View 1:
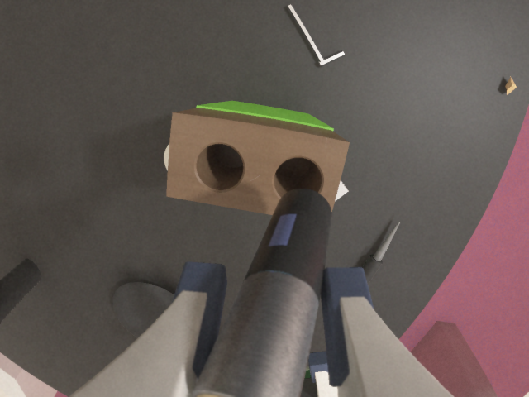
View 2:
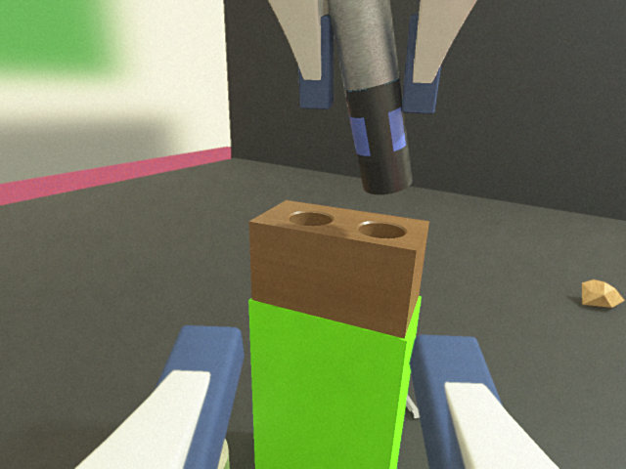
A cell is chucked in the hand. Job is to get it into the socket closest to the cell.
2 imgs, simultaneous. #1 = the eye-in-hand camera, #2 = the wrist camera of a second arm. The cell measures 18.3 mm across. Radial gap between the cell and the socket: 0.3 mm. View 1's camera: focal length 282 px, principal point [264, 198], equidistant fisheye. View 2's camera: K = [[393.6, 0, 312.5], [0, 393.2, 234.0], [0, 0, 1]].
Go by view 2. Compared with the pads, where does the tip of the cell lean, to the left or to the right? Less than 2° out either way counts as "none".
Right

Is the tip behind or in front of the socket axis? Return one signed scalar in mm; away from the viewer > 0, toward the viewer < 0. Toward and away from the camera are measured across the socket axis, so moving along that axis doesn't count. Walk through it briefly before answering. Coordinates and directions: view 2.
View 2: tip at [387, 184], socket at [381, 229]
View 1: tip at [304, 212], socket at [298, 181]
Let g be the gap along the axis, d the offset away from view 2's camera, and s the offset to the right in view 2
s ≈ 0.7 mm
In view 2 it looks 16.8 mm out along the axis: 0.94 g + 0.34 d = 16.8
In view 1 it looks 10.3 mm out along the axis: 0.31 g - 0.93 d + 0.21 s = 10.3
Solving: g = 19.5 mm, d = -4.4 mm
Answer: -4.4

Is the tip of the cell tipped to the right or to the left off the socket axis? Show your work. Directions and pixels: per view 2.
Tip at [387, 184]
50 mm back along its center line: [364, 40]
If it were straight, that would be at [402, 36]
The difference has a component of 36.1 px to the left
At about 3.15 px/mm, that's 36.1 / 3.15 = 11.5 mm
Its tail end leans asin(11.5 / 50) = 13° that way, so its tip points to the right
Answer: Right

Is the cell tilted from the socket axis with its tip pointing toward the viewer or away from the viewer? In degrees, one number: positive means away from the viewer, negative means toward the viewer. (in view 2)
10
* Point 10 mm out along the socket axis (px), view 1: [300, 189]
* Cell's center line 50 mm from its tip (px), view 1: [263, 347]
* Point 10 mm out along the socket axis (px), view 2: [383, 205]
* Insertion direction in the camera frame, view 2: [-0.03, 0.93, 0.37]
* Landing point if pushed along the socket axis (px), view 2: [382, 233]
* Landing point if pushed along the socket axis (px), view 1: [299, 192]
